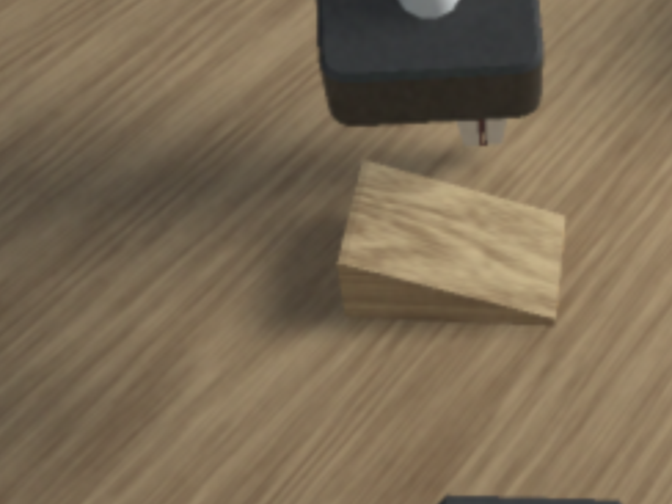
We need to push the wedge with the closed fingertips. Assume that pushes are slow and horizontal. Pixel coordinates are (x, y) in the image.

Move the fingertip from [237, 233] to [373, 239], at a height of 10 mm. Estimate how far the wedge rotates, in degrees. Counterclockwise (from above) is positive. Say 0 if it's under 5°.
0
